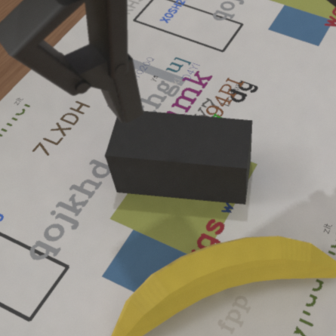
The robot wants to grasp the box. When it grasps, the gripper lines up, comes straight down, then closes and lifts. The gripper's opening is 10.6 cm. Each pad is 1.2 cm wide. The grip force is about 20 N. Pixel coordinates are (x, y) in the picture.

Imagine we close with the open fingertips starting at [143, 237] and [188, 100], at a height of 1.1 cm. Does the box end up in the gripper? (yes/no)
yes
